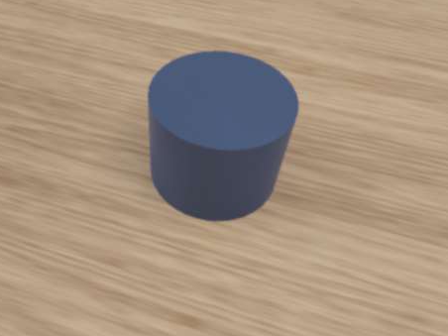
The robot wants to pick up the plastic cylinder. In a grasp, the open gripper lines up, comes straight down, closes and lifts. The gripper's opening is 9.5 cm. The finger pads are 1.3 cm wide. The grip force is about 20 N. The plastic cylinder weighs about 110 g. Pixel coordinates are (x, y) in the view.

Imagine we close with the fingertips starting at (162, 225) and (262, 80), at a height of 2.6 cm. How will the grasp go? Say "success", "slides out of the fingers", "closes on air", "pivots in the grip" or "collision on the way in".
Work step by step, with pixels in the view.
Way in: clear.
The fingers overlap it by 2.0 cm from their tips.
Width at the pads: 5.9 cm
Once gripped, the pads press on it head-on.
Weight: about 110 g
Center of mass: (217, 134), 0.4 cm horizontally from the middle of where it's gripped
The pads can hold that.
Answer: success
